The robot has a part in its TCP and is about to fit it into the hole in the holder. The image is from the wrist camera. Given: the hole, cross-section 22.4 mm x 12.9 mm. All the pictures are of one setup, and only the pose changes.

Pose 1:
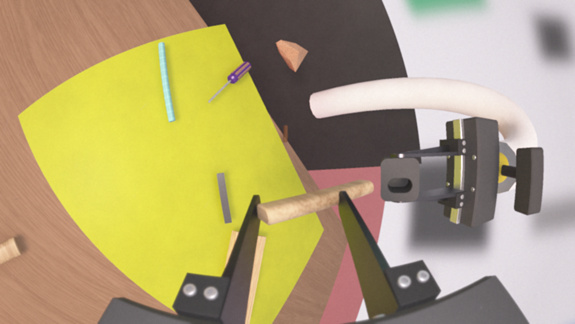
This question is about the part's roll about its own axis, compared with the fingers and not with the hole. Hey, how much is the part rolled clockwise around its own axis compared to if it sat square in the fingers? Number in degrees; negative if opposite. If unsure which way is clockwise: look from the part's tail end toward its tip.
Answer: -4

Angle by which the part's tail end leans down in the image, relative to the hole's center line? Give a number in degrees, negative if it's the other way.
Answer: +4

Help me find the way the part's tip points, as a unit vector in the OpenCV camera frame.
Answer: [0.86, -0.11, 0.49]

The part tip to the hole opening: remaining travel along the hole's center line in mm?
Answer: Can't tell exactly when looking along the axis: probably 0 to 16 mm. A look from the side would settle it.

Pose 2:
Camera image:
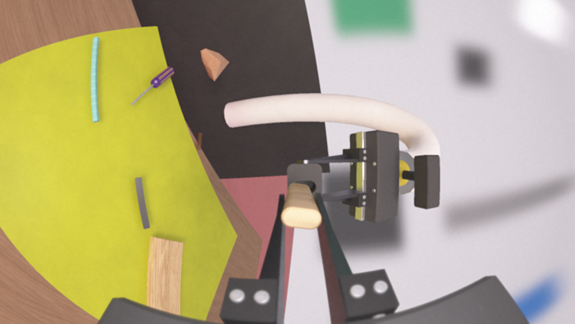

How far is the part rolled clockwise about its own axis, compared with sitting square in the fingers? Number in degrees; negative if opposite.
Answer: +10

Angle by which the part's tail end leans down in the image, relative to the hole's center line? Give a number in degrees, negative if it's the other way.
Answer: 0

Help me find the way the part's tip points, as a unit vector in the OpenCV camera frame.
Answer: [0.04, -0.03, 1.00]

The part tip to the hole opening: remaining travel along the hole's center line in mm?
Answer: Can't tell exactly when looking along the axis: probably 0 to 22 mm. A look from the side would settle it.

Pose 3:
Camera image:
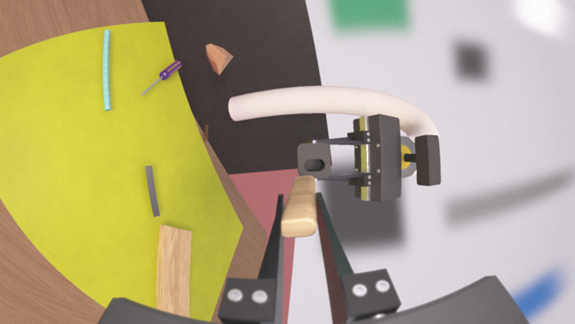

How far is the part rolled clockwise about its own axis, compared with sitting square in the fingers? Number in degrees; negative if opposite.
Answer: -6

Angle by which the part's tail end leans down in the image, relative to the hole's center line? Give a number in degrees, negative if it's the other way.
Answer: +8

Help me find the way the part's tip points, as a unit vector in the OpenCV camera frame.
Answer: [0.12, -0.17, 0.98]

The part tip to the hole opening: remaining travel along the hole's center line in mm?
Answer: Can't tell exactly when looking along the axis: probably 13 to 36 mm. A look from the side would settle it.

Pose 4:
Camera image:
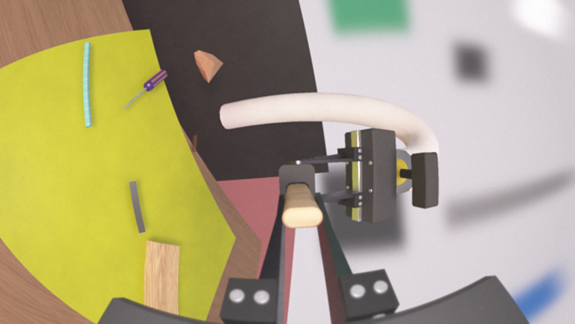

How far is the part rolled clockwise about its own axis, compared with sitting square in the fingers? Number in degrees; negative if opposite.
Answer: 0

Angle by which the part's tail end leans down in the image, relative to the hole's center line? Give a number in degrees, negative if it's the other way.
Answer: 0

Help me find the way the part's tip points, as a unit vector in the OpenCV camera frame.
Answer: [0.02, -0.02, 1.00]

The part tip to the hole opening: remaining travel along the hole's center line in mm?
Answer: Can't tell exactly when looking along the axis: probably 0 to 15 mm. A look from the side would settle it.

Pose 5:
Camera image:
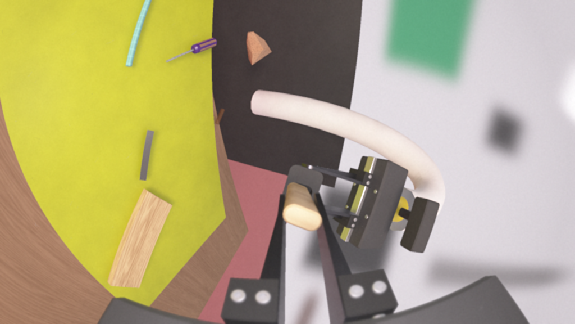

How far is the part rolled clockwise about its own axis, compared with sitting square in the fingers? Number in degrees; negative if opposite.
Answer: +25

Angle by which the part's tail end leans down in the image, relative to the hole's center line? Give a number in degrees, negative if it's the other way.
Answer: +1

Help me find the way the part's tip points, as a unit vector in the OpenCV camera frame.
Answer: [0.02, -0.02, 1.00]

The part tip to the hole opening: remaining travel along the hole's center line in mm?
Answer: Can't tell exactly when looking along the axis: probably 2 to 24 mm. A look from the side would settle it.

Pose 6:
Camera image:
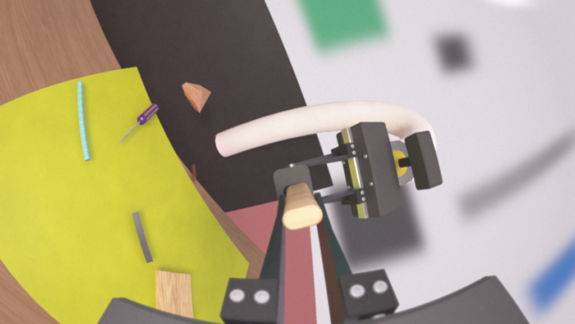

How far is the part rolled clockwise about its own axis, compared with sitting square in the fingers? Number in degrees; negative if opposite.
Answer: -12

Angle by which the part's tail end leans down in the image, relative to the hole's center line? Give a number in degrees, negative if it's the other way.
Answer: +7

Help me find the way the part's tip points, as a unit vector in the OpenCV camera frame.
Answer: [0.02, -0.02, 1.00]

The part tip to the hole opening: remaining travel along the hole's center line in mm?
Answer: Can't tell exactly when looking along the axis: probably 0 to 12 mm. A look from the side would settle it.
